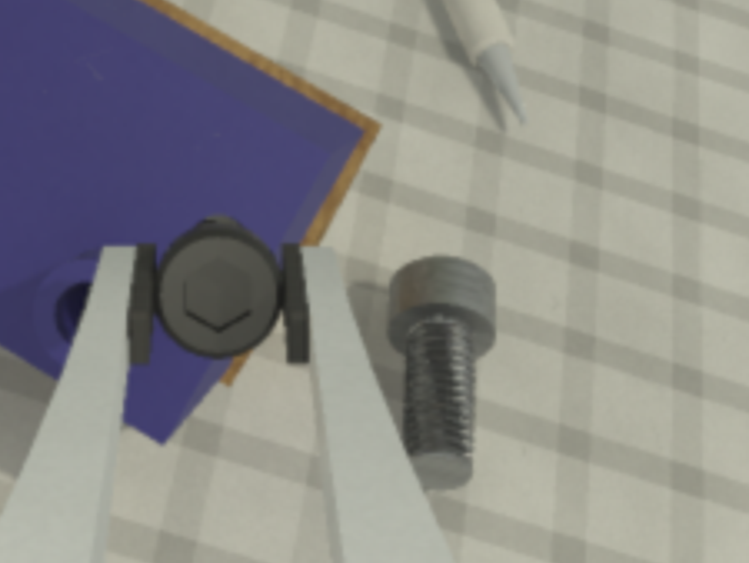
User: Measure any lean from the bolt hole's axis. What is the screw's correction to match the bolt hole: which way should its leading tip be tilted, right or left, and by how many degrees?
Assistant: Right, 11 degrees
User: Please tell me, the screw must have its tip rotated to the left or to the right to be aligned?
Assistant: To the right.
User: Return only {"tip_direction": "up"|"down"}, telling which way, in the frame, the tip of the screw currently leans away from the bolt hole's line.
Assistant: {"tip_direction": "down"}
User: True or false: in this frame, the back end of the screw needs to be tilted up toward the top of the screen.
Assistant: False
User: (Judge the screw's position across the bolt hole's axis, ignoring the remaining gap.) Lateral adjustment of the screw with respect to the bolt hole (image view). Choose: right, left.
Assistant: Left
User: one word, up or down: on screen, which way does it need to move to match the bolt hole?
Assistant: down
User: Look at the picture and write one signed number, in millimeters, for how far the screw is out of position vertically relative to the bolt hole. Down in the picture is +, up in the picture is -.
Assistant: -12 mm
